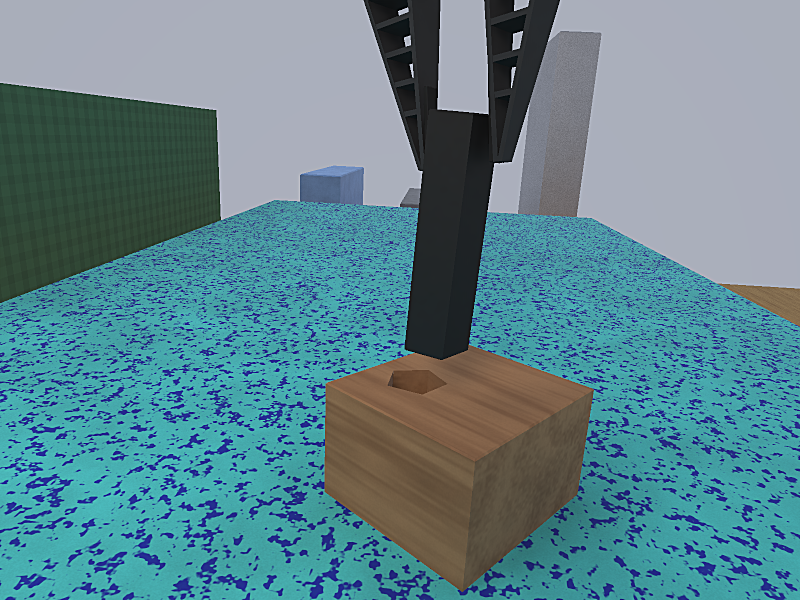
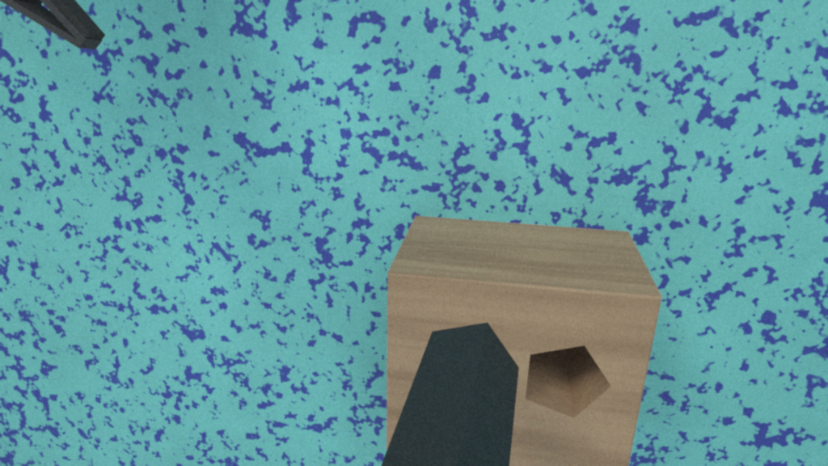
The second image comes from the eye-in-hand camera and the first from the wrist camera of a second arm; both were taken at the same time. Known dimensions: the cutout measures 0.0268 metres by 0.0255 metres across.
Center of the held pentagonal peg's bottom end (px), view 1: [433, 346]
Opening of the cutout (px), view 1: [415, 380]
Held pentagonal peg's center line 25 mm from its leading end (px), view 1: [441, 281]
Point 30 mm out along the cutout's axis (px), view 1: [419, 316]
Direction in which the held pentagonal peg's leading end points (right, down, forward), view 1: [-0.09, 0.94, 0.32]
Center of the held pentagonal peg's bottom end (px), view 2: [470, 359]
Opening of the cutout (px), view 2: [564, 381]
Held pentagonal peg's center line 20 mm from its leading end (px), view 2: [458, 408]
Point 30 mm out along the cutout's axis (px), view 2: [573, 447]
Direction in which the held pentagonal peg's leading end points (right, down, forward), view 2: [0.21, -0.35, 0.91]
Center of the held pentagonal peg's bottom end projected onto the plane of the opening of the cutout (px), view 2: [477, 304]
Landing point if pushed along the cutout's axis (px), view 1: [428, 421]
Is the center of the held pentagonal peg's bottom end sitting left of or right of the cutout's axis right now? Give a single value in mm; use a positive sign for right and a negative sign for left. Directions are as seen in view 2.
-26.1
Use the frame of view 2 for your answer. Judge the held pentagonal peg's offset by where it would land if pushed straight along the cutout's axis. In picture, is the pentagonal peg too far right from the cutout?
No
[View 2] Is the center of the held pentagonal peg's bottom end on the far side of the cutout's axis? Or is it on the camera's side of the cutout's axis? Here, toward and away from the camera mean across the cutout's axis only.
Camera's side
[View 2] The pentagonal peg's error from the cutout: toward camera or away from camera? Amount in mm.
Toward camera, 26.6 mm.
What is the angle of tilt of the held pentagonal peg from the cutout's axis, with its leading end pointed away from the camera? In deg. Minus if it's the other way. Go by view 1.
2
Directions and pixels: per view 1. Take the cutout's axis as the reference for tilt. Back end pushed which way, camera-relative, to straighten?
Away from the camera.
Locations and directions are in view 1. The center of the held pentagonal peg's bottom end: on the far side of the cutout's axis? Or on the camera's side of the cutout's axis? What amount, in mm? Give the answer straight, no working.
Camera's side, 36.7 mm
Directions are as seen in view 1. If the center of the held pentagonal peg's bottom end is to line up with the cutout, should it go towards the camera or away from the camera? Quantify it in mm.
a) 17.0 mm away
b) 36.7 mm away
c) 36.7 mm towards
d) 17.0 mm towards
b
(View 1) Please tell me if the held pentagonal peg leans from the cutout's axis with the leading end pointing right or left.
Left
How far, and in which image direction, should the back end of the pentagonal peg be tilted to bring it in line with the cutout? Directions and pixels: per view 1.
3° to the left
